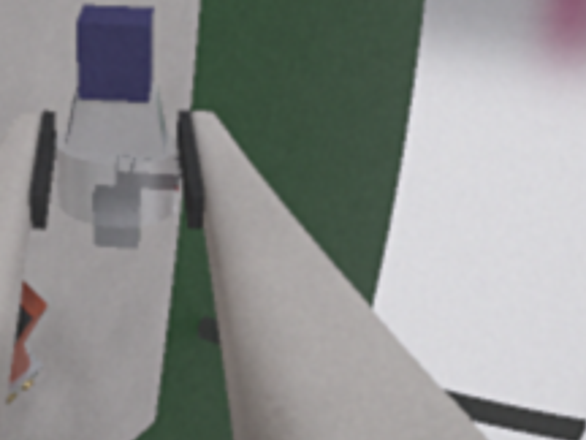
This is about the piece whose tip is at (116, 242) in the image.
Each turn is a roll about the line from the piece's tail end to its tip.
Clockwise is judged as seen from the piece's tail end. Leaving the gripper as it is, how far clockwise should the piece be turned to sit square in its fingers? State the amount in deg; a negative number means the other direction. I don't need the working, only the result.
-6.9
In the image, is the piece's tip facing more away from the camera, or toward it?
Away
